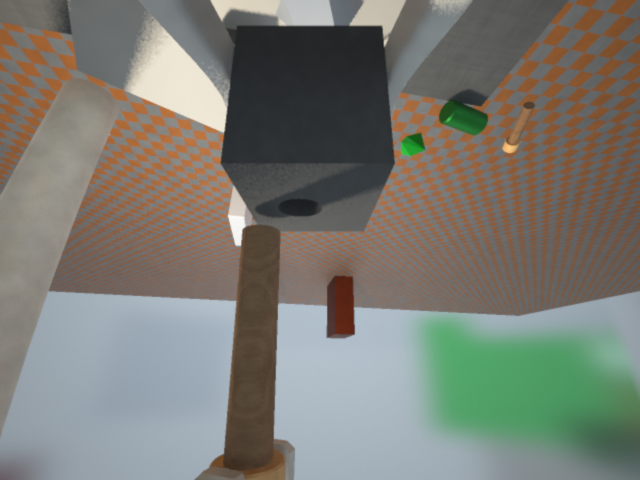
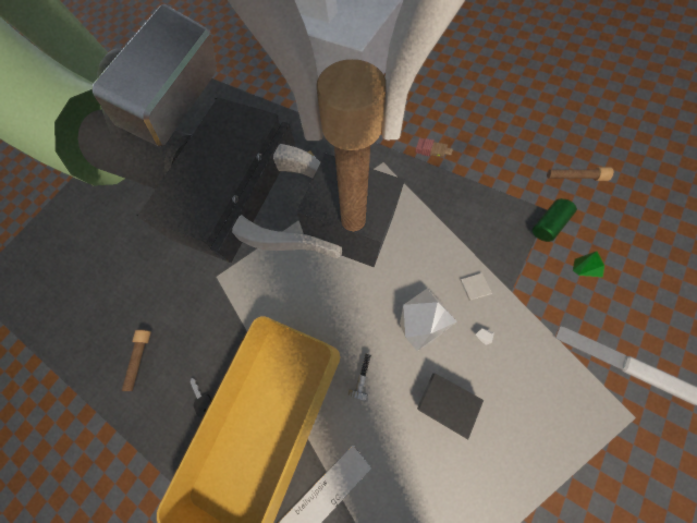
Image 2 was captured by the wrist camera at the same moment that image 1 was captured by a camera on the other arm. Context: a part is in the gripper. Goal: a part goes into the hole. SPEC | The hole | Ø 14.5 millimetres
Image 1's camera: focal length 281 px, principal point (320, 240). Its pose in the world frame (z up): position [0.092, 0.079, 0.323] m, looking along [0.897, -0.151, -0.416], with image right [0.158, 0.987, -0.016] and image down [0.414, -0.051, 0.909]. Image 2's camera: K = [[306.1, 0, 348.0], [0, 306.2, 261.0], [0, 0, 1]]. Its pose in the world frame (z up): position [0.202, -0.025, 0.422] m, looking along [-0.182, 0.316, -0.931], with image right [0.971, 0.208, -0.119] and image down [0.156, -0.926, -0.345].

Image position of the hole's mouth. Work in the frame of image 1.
(300, 208)
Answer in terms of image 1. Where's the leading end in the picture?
(261, 231)
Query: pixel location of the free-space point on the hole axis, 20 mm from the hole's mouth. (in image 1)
(298, 269)
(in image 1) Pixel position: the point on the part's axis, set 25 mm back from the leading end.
(257, 307)
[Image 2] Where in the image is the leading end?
(353, 220)
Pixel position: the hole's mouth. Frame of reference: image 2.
(352, 201)
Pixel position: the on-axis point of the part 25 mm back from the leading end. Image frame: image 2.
(352, 193)
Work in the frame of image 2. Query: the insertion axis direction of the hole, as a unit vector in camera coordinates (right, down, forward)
[-0.01, 0.32, 0.95]
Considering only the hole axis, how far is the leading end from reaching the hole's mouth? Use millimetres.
6.2 mm
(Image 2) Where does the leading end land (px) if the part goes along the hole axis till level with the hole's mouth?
(353, 225)
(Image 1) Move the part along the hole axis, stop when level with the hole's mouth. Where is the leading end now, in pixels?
(262, 214)
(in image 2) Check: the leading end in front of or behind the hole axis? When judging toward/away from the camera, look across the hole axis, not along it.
in front
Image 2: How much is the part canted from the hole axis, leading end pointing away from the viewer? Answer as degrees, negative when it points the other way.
-1
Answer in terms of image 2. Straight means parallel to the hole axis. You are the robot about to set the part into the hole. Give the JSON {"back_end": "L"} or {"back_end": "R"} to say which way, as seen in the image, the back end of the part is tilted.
{"back_end": "L"}
